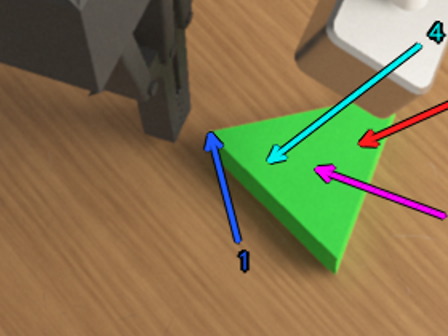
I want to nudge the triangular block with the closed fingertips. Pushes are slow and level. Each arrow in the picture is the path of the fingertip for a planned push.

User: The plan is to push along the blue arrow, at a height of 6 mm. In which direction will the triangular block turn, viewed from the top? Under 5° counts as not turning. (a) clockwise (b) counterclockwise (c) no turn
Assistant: a
